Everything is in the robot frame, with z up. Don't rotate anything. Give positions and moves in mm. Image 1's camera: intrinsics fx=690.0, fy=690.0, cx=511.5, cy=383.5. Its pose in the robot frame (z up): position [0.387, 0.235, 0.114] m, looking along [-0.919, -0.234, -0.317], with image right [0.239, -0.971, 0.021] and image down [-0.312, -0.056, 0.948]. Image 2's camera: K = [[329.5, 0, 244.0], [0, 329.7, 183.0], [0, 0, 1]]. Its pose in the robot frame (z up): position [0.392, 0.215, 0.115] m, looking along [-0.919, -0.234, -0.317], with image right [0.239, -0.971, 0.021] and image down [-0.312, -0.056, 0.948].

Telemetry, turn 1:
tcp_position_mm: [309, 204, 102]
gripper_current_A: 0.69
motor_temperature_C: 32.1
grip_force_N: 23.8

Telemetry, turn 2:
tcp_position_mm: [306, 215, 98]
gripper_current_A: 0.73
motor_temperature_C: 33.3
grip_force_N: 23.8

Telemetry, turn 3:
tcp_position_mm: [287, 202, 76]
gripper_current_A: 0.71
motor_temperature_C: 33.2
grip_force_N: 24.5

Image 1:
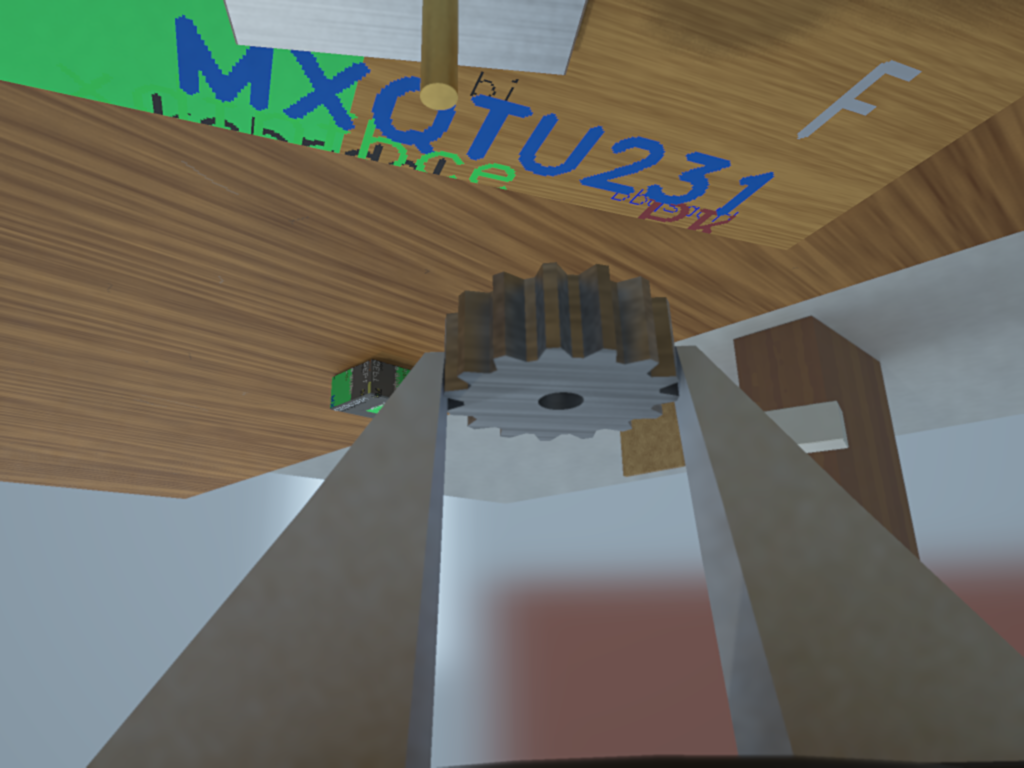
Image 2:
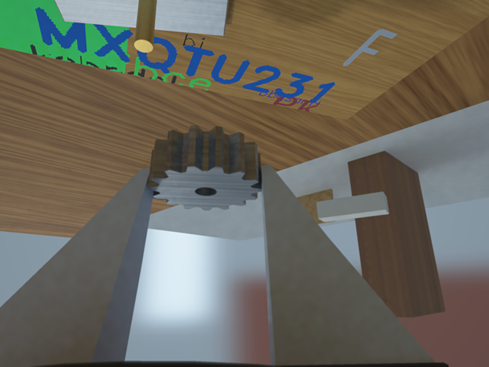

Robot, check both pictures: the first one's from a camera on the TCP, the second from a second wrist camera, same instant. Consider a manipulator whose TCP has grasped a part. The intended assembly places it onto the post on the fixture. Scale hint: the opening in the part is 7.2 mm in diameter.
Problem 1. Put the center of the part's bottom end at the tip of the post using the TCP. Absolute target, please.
[304, 224, 49]

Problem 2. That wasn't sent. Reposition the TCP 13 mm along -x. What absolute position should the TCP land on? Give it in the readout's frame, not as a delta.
[274, 202, 76]
